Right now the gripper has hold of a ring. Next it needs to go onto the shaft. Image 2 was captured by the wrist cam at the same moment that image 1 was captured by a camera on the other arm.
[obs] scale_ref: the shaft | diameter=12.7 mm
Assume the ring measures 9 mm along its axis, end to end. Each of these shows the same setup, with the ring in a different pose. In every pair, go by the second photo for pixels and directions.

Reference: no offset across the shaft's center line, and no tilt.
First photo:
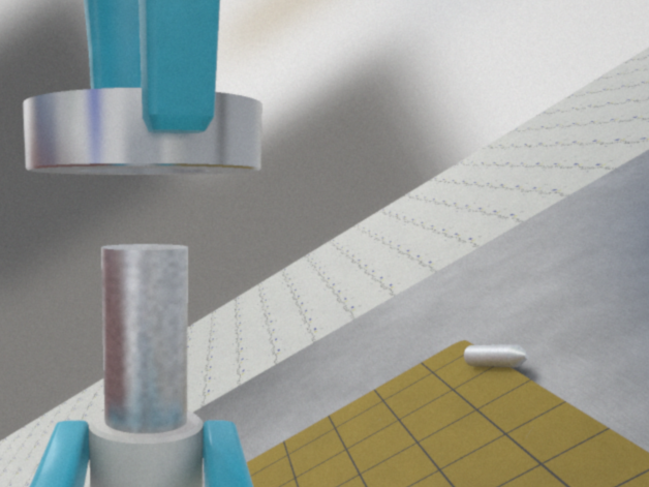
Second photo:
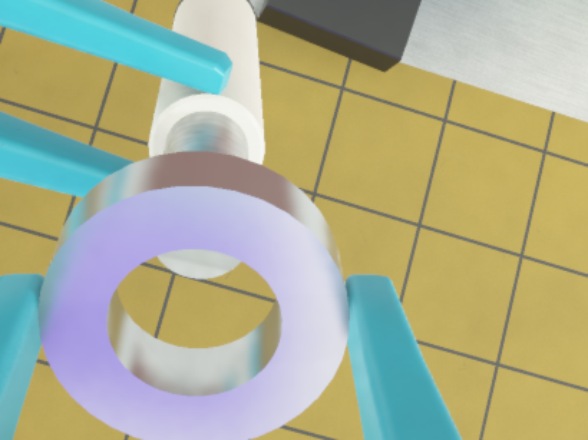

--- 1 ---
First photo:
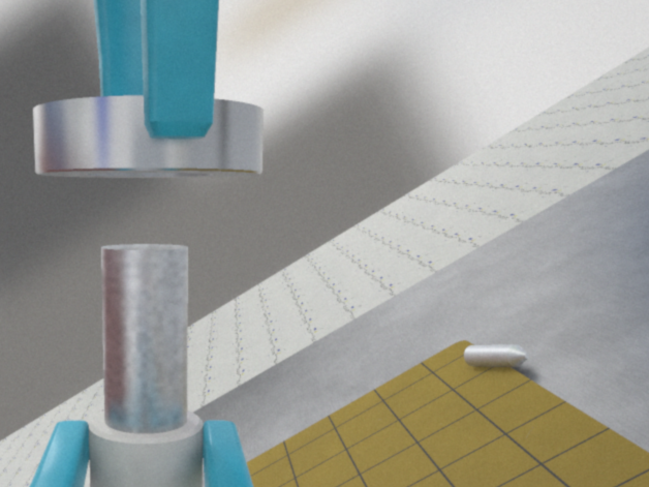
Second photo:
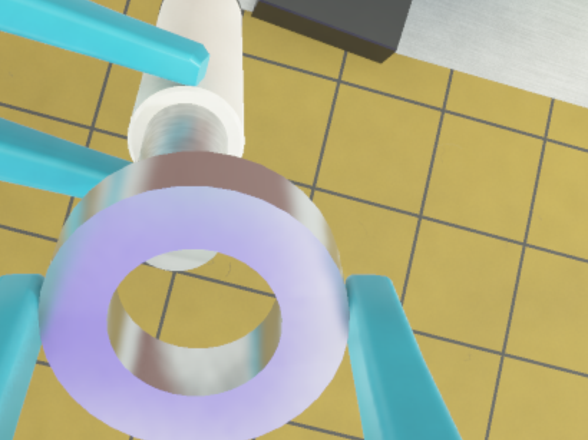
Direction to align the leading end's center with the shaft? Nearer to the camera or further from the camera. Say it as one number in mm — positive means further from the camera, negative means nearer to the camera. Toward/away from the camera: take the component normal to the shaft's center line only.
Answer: -1
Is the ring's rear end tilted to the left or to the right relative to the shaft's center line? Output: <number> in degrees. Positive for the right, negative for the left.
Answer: 0
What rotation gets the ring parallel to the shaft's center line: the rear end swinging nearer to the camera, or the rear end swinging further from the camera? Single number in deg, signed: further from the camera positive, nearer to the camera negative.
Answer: 0
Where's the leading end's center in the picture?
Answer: (197, 281)
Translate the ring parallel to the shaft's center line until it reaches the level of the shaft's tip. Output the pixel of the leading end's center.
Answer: (200, 237)
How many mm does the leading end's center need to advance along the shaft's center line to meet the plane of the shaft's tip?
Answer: 10 mm

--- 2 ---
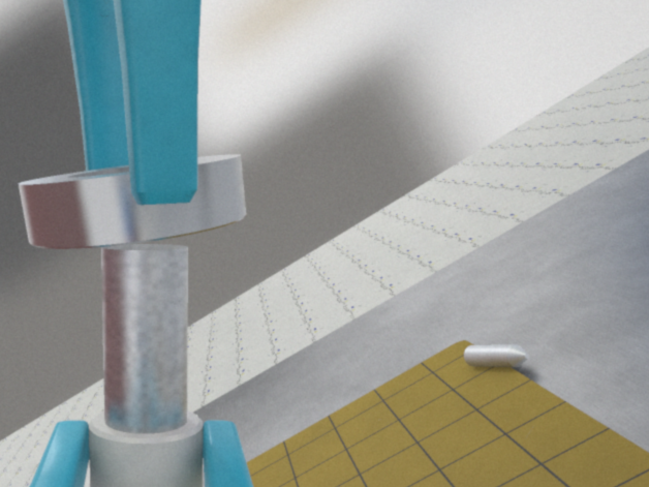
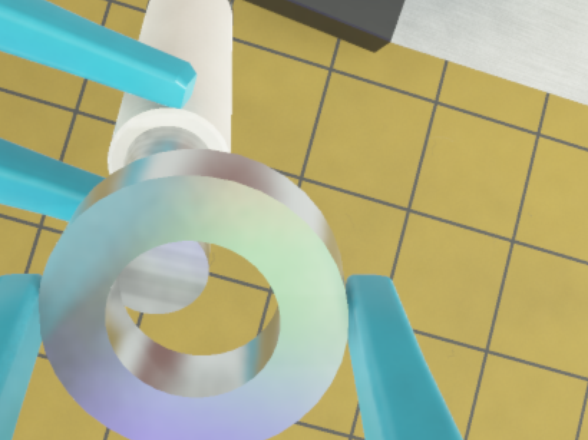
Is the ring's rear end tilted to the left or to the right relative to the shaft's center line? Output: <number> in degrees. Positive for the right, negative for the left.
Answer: -4
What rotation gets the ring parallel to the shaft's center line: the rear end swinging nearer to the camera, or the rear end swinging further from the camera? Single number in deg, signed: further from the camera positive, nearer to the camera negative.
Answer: 8
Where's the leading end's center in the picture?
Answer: (199, 284)
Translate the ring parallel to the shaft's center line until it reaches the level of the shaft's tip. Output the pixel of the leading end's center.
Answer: (200, 271)
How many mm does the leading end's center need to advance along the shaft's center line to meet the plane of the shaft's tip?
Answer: 3 mm

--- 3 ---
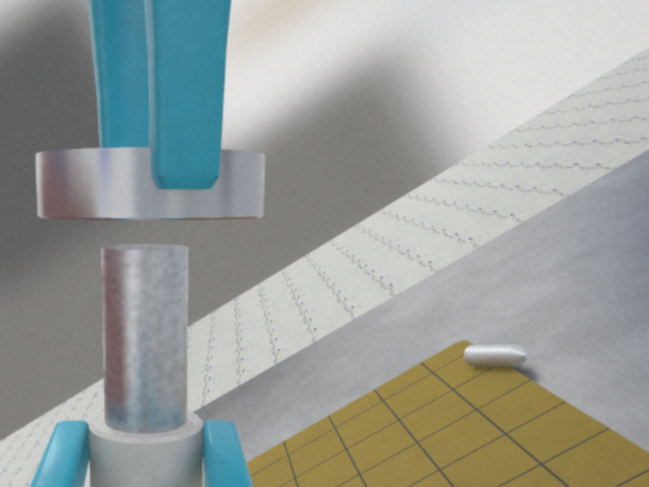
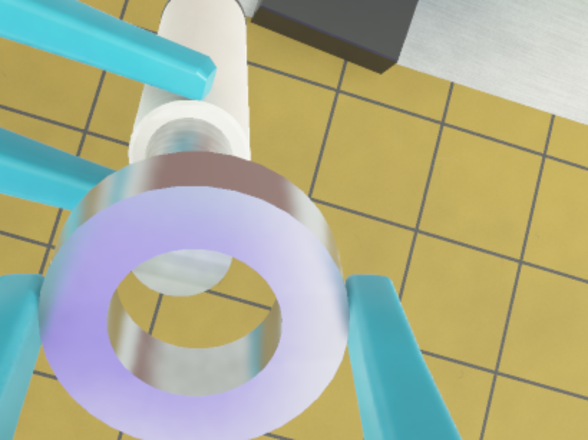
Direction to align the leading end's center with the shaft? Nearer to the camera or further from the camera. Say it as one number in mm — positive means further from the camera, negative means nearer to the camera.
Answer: -1
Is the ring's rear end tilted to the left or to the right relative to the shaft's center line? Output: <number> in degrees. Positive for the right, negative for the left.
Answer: 0
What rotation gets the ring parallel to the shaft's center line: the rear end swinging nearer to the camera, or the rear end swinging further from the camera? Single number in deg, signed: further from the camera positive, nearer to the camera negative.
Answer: 0
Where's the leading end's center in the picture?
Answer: (197, 281)
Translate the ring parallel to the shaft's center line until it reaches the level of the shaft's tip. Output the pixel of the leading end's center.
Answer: (198, 262)
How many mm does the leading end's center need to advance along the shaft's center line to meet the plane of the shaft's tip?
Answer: 4 mm

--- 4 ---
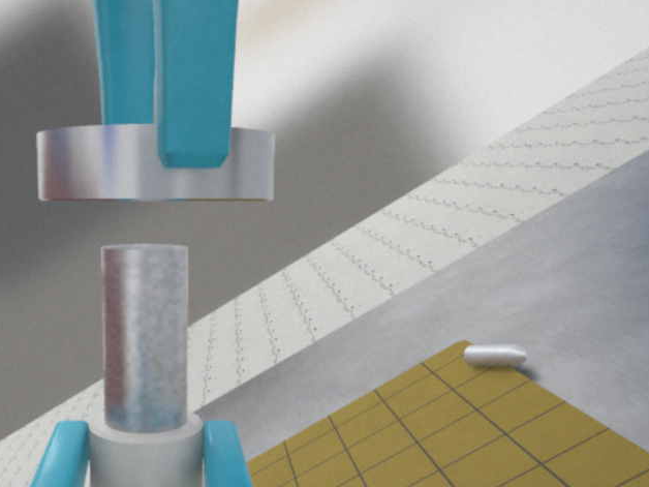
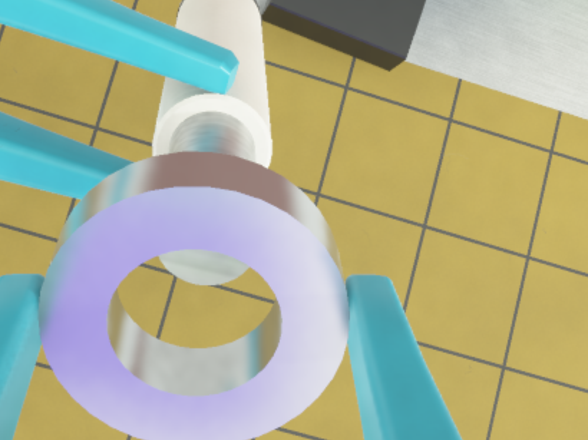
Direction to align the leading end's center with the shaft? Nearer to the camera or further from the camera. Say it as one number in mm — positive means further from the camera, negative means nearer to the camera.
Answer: -2
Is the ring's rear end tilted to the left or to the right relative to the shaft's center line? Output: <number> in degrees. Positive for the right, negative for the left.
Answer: 0
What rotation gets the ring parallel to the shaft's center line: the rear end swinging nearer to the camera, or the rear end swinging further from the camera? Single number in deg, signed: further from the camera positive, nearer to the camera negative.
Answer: 0
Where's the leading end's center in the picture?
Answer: (197, 281)
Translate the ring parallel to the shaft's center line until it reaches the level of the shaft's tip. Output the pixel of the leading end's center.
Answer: (199, 251)
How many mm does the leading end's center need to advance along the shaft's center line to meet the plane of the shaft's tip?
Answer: 7 mm
